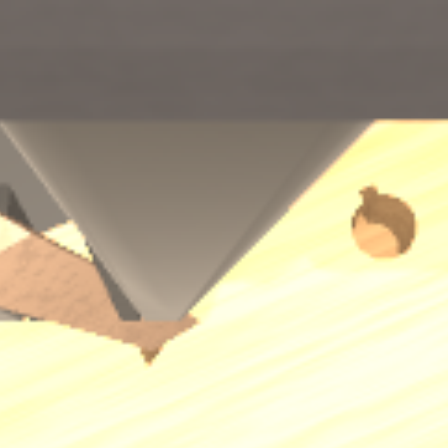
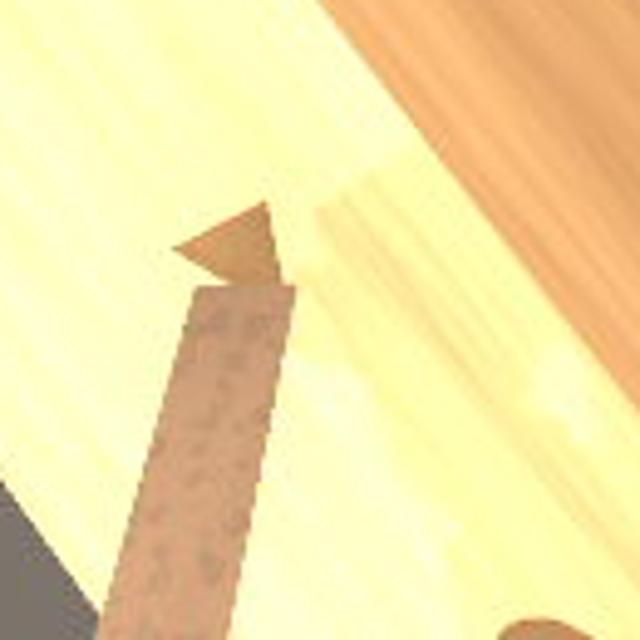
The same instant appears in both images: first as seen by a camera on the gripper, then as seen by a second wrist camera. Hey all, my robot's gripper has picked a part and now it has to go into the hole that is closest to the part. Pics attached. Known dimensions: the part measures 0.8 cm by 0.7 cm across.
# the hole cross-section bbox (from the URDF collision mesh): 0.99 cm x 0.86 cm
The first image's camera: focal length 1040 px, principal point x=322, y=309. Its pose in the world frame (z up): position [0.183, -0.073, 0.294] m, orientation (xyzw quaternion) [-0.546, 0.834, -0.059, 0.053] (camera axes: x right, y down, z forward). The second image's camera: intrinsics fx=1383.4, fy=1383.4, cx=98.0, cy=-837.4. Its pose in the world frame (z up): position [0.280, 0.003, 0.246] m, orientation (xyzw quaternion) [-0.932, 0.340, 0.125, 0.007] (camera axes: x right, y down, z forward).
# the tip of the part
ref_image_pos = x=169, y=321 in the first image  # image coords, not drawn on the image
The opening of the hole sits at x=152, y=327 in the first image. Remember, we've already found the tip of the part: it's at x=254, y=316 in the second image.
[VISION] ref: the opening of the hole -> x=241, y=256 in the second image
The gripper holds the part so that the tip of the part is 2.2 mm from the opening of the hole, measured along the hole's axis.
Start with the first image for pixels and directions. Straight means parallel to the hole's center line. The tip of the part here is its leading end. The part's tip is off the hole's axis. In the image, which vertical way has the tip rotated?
Down
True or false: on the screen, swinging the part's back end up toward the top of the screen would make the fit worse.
True
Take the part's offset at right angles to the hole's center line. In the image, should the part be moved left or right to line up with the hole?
Left
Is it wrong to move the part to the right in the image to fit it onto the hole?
Yes
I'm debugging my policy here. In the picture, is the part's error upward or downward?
Upward
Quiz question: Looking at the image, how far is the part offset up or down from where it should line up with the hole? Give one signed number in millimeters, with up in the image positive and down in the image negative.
+0.7 mm
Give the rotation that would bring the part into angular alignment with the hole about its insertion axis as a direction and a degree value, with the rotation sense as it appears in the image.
anticlockwise 24 deg
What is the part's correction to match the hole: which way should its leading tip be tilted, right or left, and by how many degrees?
Left, 5 degrees
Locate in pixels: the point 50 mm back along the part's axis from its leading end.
x=51, y=270
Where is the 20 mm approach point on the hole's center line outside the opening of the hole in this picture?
x=128, y=320
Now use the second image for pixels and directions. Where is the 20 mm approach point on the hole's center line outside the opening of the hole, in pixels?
x=170, y=547
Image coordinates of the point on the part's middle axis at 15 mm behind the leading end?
x=208, y=518
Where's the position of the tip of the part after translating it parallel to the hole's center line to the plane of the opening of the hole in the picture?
x=260, y=289
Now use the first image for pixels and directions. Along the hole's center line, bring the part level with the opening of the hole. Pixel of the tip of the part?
x=171, y=322
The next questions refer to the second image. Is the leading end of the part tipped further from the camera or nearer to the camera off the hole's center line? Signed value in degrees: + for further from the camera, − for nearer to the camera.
6
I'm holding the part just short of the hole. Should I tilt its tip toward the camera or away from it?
Toward the camera.
